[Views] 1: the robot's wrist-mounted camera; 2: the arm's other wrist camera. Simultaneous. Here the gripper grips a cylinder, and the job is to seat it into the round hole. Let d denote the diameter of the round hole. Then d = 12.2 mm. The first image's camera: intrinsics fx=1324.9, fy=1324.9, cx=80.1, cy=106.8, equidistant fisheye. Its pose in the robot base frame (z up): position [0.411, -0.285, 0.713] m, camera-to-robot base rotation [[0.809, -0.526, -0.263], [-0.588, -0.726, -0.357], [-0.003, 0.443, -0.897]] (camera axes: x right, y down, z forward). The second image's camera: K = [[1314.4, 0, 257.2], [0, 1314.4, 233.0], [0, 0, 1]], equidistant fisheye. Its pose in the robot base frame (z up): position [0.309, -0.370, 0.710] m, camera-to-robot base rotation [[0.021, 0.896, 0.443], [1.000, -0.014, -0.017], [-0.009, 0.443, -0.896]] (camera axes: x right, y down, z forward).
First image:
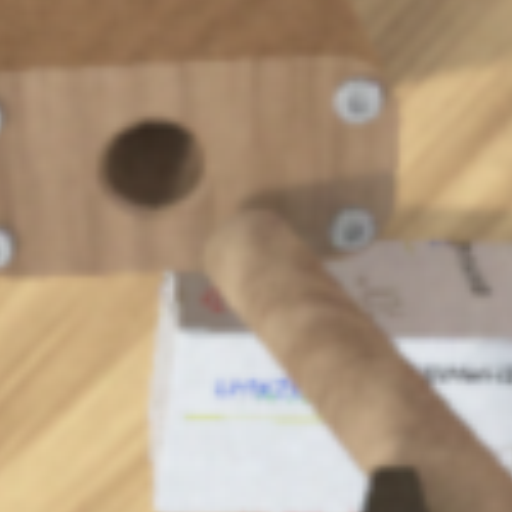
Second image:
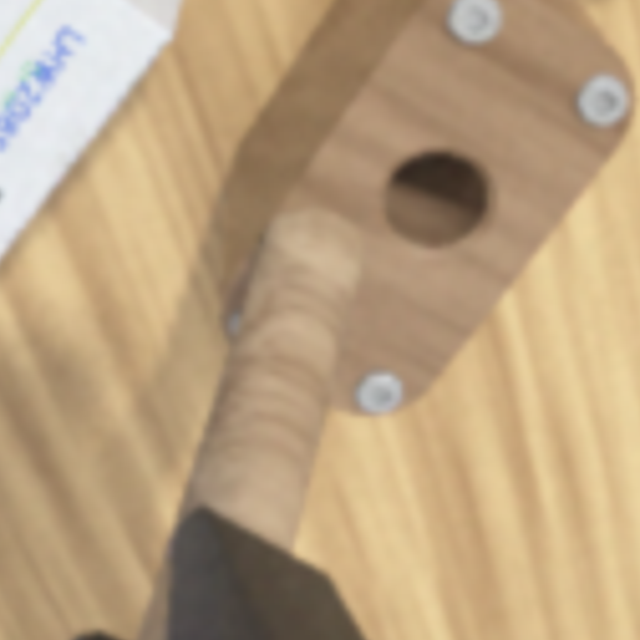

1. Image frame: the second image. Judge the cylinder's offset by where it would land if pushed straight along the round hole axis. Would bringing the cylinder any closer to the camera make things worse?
No

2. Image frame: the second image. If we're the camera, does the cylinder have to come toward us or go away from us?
toward us

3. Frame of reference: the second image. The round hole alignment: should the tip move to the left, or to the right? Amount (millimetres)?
14.4 mm right

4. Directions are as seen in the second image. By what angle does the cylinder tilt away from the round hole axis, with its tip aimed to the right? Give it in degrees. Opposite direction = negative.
15

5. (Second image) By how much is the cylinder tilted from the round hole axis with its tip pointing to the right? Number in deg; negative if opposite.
15

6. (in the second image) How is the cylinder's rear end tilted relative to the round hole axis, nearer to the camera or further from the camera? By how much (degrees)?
14° further

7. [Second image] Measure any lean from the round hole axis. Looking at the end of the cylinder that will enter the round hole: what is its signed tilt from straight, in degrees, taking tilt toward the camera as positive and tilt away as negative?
14°
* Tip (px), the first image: (245, 249)
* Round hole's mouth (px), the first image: (155, 169)
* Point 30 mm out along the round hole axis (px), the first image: (169, 313)
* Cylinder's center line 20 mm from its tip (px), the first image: (324, 341)
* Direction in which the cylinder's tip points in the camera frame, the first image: [-0.34, -0.43, 0.84]
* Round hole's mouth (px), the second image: (436, 204)
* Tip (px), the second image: (314, 246)
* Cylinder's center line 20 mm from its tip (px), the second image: (278, 378)
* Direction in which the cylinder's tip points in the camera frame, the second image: [0.22, -0.66, 0.72]
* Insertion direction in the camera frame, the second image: [0.01, -0.44, 0.90]
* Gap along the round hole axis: 3.4 mm
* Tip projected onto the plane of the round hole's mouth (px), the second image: (313, 233)
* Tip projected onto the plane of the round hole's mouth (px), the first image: (242, 234)

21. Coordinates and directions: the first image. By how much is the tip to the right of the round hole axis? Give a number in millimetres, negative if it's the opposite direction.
9.3

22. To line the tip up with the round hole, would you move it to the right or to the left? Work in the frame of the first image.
Left
